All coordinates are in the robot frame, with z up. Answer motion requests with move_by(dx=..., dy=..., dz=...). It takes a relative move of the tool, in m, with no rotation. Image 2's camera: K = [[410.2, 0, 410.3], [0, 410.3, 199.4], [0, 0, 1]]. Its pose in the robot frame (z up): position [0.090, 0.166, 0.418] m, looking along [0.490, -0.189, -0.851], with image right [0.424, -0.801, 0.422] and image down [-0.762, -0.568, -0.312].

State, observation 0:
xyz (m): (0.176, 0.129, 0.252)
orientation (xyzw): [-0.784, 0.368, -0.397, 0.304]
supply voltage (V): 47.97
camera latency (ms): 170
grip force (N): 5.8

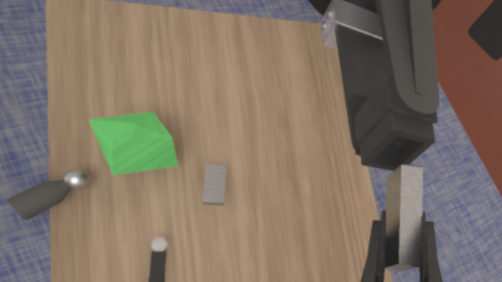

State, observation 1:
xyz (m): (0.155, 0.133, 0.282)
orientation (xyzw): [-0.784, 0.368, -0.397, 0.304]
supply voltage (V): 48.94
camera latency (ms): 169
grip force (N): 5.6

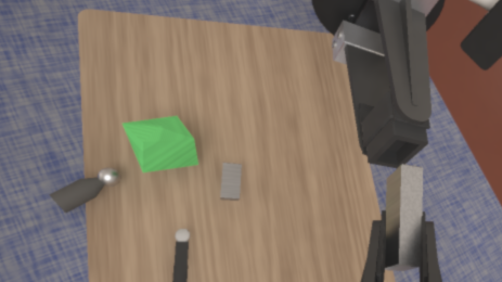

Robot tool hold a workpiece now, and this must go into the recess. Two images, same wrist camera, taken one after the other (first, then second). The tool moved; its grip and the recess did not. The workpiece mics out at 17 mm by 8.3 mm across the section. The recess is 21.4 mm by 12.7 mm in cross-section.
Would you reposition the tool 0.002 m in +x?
move_by(dx=0.002, dy=0.000, dz=0.000)

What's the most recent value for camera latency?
169 ms

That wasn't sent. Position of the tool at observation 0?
(0.176, 0.129, 0.252)
